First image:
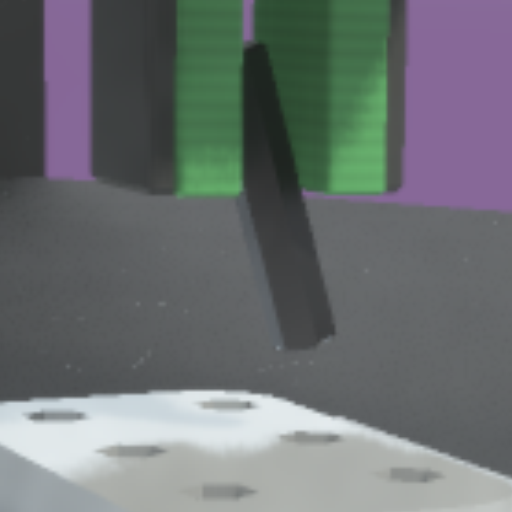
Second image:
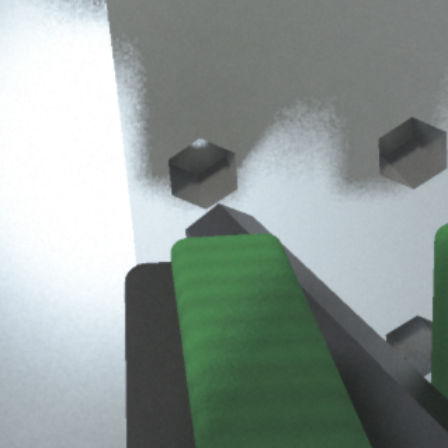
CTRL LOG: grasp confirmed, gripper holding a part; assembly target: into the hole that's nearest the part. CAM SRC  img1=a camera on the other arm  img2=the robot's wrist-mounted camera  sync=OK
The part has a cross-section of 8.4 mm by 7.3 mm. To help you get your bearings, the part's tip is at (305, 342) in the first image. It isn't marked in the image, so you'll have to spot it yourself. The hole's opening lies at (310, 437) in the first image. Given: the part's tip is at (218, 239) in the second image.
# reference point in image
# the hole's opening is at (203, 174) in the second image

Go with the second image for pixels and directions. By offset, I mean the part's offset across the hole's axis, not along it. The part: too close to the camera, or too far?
Too far

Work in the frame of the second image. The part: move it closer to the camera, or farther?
Closer

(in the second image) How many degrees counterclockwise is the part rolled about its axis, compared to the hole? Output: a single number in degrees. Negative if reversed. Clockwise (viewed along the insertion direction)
-2

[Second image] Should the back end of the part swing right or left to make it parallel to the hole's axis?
left

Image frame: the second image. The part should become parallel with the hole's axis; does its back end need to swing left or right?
left
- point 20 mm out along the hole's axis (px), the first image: (313, 279)
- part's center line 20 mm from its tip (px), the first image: (267, 190)
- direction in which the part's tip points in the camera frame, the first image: [0.21, 0.92, 0.33]
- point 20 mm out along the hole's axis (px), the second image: (228, 264)
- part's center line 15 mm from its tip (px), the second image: (292, 322)
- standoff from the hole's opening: 11.8 mm
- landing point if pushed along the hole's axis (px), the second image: (204, 190)
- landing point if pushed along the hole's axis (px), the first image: (303, 434)

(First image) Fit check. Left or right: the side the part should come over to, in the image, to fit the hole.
Right

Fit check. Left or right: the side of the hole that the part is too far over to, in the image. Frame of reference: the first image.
Left

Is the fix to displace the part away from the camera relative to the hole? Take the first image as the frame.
No

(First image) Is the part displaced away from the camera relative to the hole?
Yes
